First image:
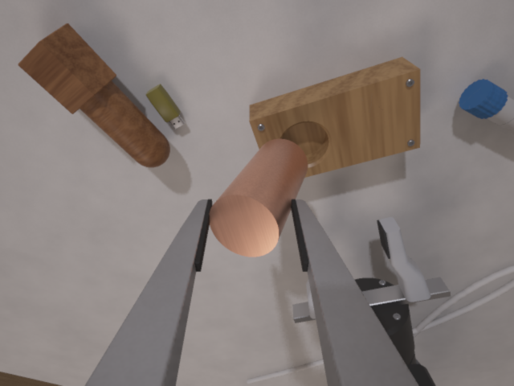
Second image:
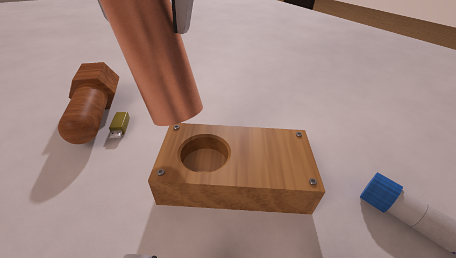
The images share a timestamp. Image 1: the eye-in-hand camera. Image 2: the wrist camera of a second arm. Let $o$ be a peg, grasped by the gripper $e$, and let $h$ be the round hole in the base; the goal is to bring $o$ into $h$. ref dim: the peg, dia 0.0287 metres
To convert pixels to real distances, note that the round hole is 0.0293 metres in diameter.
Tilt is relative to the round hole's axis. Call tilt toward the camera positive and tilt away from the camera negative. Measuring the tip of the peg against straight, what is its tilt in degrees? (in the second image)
+16.4°
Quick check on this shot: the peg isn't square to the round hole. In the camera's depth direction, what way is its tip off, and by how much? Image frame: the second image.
Toward the camera, 16.4°
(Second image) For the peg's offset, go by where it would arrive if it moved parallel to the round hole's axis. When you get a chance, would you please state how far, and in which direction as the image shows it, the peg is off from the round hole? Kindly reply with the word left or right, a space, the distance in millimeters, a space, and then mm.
left 12.6 mm
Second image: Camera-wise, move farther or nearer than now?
Nearer
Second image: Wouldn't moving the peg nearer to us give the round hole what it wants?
Yes
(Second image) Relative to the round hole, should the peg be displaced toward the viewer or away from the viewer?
Toward the viewer
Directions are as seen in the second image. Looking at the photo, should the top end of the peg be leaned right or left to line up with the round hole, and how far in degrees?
Right, 12.2°
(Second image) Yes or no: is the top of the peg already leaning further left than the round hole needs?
yes
